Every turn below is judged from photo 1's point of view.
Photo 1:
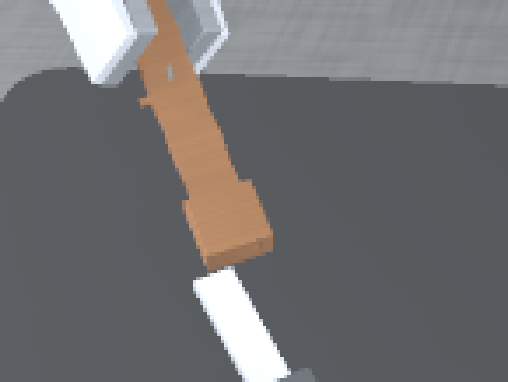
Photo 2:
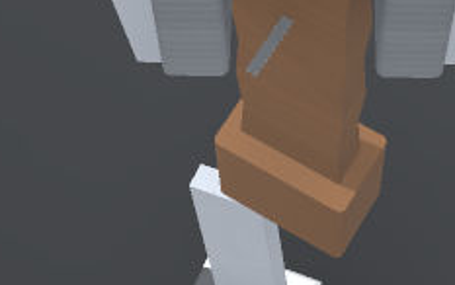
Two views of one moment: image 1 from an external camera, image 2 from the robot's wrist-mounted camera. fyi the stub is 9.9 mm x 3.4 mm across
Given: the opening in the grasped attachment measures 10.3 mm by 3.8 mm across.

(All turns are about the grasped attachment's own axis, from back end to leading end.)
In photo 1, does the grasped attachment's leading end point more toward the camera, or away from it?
Toward

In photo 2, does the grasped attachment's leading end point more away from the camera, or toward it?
Away

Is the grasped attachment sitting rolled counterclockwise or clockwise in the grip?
Counterclockwise
